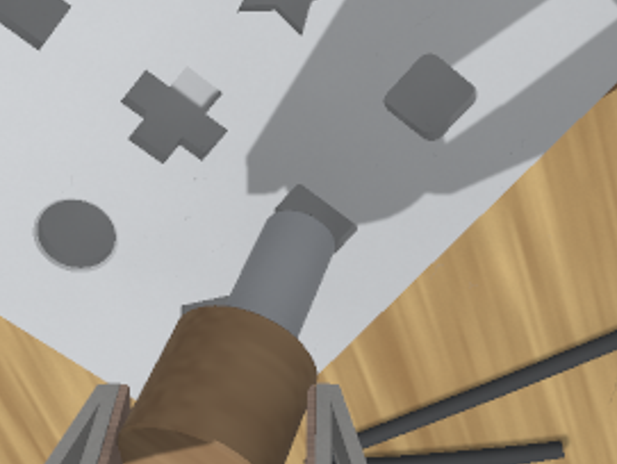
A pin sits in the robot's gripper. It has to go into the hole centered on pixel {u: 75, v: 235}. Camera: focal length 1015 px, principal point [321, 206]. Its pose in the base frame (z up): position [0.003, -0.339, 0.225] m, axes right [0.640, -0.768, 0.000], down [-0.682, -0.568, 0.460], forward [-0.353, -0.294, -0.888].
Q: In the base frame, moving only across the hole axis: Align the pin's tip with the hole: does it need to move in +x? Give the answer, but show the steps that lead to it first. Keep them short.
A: Move right ≈ -38.2 mm, along [0.41, -0.91, 0.00]
Move away from the camera ≈ 19.7 mm, along [-0.91, -0.41, 0.00]
x: -38.2 × 0.41 + 19.7 × -0.91 = -33.6 mm
Answer: no
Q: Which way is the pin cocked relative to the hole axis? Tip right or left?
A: right
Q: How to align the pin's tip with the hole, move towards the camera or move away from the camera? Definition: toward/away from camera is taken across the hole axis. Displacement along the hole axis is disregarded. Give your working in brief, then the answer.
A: Tip at [302, 231], hole at [75, 235]
Gap along the axis ≈ 14.0 mm
Pushed straight in, it lands at [303, 194]
Its miss has a component of 94.6 px towards the camera
Scale that way ≈ 4.8 px/mm
Offset = 94.6 / 4.8 = 19.7 mm
Answer: away
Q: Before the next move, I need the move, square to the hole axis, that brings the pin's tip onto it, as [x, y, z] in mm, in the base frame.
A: [-33.6, 26.8, 0.0]
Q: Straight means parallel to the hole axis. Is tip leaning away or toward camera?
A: toward
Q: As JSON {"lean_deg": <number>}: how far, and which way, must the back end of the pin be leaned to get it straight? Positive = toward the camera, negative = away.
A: {"lean_deg": 23}
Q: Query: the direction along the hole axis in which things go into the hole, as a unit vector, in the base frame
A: [0.00, 0.00, -1.00]
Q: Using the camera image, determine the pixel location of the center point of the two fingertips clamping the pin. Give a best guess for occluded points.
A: [219, 403]
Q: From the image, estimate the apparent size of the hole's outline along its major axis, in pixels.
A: 80 px
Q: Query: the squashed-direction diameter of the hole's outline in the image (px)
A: 66 px
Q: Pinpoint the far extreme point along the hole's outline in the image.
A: [69, 268]
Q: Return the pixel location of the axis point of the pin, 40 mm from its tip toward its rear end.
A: [212, 428]
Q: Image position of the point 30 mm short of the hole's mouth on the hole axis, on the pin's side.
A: [35, 327]
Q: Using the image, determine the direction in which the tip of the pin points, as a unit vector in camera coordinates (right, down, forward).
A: [0.31, -0.69, 0.66]
